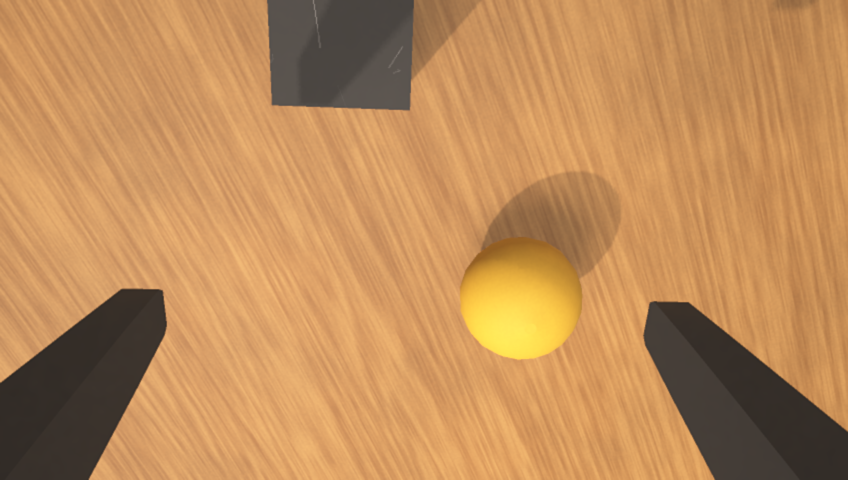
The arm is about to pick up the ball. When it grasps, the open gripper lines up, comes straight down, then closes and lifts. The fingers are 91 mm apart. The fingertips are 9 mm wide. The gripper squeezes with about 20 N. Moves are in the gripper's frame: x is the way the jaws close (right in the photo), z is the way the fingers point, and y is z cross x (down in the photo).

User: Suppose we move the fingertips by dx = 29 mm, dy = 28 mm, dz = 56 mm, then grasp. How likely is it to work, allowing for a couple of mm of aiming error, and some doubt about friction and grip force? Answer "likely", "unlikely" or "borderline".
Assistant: likely

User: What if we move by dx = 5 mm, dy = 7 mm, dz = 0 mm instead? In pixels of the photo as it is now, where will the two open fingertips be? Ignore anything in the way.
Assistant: (193, 339) and (663, 349)

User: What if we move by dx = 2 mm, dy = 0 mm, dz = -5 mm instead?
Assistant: (166, 322) and (665, 333)

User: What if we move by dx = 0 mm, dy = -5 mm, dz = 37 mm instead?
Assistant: (213, 209) and (599, 220)

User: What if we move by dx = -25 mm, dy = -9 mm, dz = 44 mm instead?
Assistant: (112, 181) and (491, 193)
